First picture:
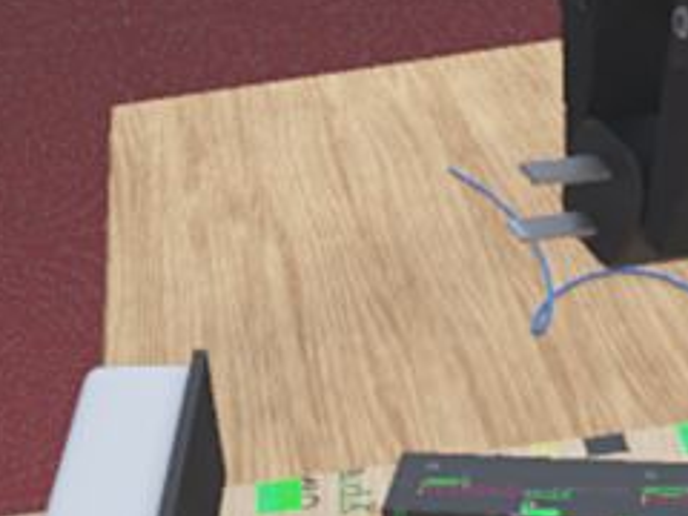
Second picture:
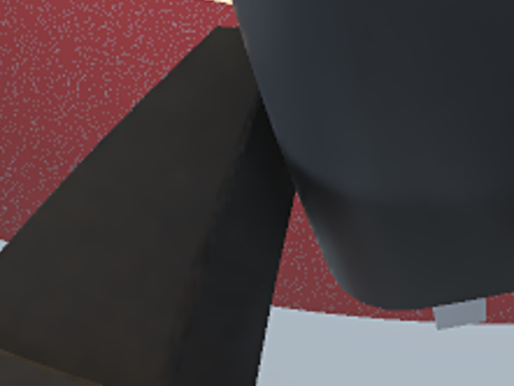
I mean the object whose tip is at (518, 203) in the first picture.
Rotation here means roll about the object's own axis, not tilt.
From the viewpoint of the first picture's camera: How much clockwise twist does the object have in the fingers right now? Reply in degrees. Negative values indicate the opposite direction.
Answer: 10

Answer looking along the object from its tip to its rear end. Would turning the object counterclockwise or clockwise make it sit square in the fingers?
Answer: counterclockwise

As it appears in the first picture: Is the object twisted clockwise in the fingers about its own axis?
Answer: yes

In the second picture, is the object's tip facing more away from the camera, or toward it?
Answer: away

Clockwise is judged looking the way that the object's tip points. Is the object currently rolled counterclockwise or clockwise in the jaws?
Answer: counterclockwise
